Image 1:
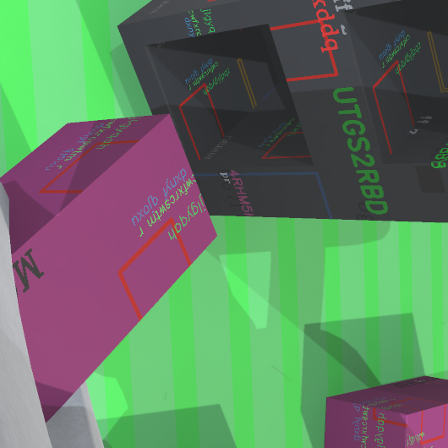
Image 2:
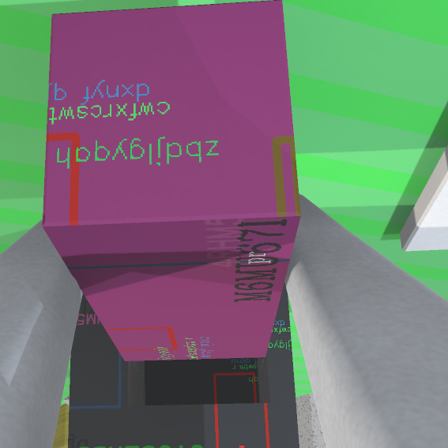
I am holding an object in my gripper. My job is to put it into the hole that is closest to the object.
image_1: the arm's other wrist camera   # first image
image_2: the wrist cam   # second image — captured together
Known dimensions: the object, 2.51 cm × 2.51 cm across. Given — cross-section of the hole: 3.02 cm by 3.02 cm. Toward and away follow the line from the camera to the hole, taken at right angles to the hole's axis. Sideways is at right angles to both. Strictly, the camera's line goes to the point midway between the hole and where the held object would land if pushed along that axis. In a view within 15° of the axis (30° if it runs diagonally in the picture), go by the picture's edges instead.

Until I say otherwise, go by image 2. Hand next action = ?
It's lined up and straight, so push it straight in.
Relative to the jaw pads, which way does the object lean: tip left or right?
right
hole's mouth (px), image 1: [225, 103]
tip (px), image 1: [141, 176]
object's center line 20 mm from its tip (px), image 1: [75, 238]
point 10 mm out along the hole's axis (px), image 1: [199, 128]
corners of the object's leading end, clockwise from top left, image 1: [68, 122], [170, 112], [218, 234], [116, 229]
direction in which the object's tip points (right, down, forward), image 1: [0.64, -0.57, 0.52]
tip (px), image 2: [192, 292]
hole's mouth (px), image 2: [196, 334]
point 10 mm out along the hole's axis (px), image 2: [195, 323]
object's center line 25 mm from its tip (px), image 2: [186, 246]
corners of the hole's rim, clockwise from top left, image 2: [128, 271], [261, 266], [270, 402], [127, 405]
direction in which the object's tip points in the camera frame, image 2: [0.09, 0.36, 0.93]
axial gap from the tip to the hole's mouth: 28.2 mm
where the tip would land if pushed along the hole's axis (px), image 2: [196, 328]
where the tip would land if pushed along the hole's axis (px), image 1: [220, 103]
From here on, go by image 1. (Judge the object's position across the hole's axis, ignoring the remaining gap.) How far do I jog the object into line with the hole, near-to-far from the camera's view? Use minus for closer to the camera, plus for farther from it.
-1.0 mm
